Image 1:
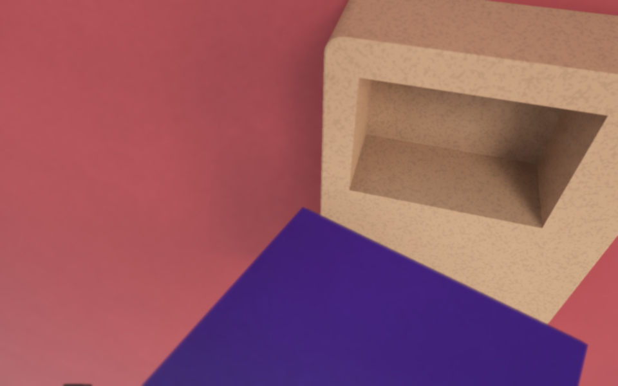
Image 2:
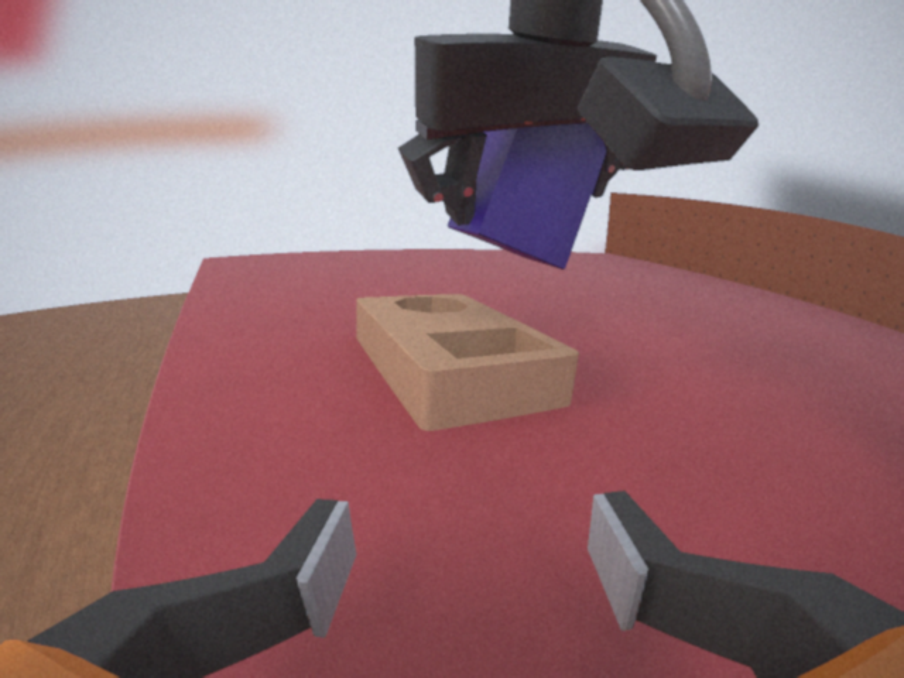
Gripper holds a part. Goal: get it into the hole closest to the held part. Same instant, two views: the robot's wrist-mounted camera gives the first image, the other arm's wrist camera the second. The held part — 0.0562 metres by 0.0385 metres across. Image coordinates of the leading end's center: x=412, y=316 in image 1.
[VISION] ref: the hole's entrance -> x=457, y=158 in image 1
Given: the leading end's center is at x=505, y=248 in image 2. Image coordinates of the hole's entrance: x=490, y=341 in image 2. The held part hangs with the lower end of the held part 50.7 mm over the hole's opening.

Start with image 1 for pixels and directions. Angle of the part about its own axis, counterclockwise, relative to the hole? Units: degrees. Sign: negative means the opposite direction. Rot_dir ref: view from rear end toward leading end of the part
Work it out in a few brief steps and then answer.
Across its leading end, its midline runs from x=308, y=260 to x=540, y=384
Matched to the hole, that would run from x=308, y=260 to x=540, y=384
So it's rolled about 0°
So: 0

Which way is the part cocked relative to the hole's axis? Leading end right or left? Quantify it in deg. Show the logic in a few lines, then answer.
Leading end at x=412, y=316
10 mm back along its center line: x=392, y=353
If it were straight, that would be at x=406, y=359
The difference has a component of 14.7 px left
At about 5.04 px/mm, that's 14.7 / 5.04 = 2.9 mm
Its rear end leans asin(2.9 / 10) = 17° that way, so its leading end points right
So: 17° right

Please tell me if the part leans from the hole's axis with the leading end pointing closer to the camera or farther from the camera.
farther

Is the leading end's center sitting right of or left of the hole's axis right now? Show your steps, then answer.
Leading end at x=412, y=316, hole at x=457, y=158
Gap along the axis ≈ 50.7 mm
Pushed straight in, it lands at x=434, y=163
Its miss has a component of 23.1 px left
Scale that way ≈ 3.62 px/mm
Offset = 23.1 / 3.62 = 6.4 mm
So: left

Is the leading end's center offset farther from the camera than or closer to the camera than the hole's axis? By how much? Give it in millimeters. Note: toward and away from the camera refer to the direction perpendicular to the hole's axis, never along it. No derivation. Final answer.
2.4 mm farther

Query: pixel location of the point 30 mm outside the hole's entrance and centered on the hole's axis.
x=450, y=240

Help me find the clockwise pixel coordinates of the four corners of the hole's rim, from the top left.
x=358, y=77, x=608, y=115, x=542, y=228, x=349, y=190

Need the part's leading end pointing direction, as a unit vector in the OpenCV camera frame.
[0.54, -0.60, 0.59]

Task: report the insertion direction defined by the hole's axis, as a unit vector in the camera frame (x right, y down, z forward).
[0.26, -0.71, 0.66]

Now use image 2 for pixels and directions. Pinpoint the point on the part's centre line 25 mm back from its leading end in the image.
x=520, y=205

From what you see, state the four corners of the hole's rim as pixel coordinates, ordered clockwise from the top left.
x=425, y=333, x=516, y=327, x=557, y=348, x=456, y=358

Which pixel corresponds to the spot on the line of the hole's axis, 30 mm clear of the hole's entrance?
x=495, y=287

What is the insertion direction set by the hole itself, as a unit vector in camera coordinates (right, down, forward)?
[-0.06, 0.95, 0.30]

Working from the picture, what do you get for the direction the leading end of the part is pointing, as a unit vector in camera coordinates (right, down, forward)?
[-0.34, 0.92, 0.19]

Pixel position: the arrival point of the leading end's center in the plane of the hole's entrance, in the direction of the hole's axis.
x=497, y=338

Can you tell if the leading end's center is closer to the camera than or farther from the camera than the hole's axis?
farther

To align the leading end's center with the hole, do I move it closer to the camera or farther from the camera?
closer

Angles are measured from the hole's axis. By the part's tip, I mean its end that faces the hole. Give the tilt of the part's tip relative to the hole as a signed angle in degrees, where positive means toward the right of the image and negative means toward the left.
-16°

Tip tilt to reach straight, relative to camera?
8° away from the camera.

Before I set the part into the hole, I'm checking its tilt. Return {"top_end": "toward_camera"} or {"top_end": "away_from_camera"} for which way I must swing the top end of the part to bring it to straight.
{"top_end": "toward_camera"}
